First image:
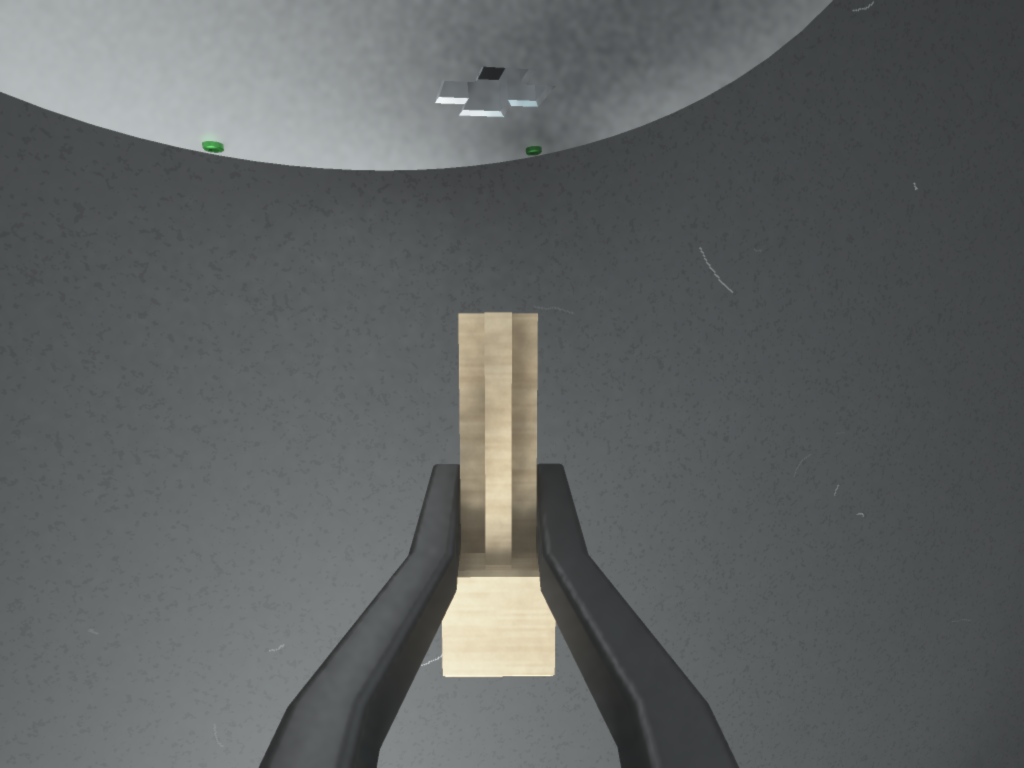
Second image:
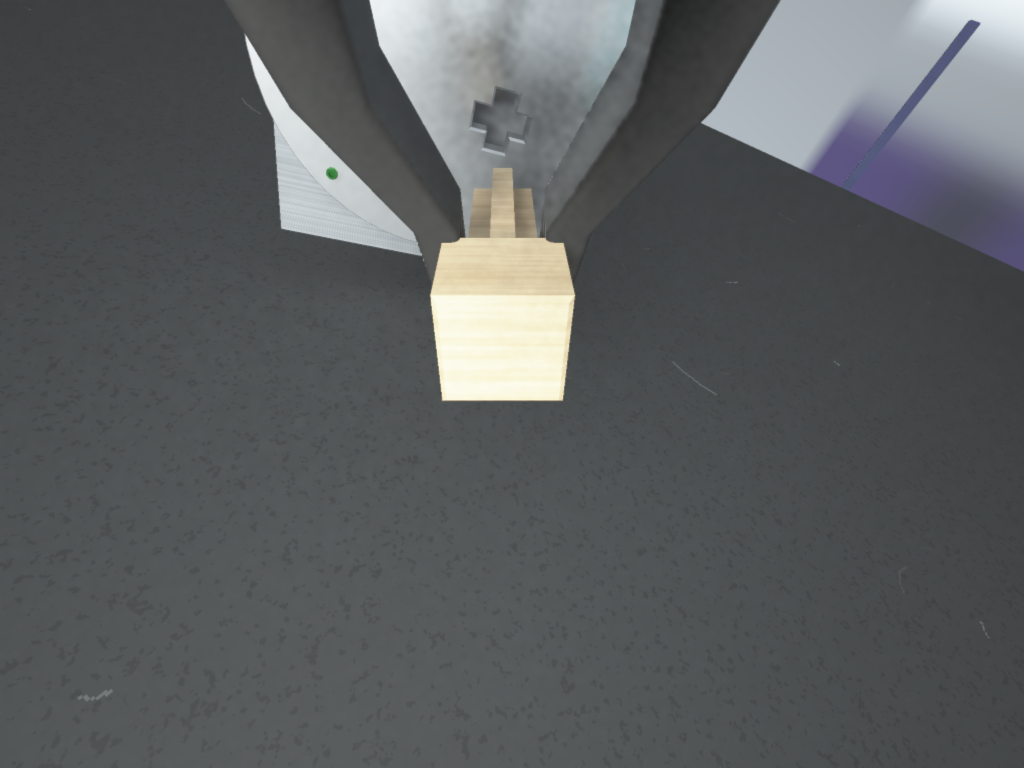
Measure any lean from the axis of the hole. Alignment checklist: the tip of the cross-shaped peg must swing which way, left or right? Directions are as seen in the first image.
left

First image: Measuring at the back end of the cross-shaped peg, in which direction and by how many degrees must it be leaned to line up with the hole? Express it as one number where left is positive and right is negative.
-4°

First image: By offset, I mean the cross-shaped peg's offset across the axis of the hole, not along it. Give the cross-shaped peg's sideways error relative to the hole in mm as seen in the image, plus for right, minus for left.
-2 mm

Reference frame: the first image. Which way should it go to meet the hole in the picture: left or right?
Right

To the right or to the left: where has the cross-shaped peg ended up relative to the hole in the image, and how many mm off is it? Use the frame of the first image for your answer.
To the left, 2 mm

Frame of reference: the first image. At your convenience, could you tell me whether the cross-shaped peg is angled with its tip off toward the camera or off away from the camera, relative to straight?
Away

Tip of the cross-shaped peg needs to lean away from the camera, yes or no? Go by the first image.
No

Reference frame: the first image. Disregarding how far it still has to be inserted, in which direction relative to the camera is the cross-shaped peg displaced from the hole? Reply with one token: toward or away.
away

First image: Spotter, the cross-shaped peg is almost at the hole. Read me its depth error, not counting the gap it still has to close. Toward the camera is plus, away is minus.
-9 mm

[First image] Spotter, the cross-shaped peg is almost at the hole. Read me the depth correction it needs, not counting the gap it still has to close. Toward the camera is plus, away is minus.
+9 mm
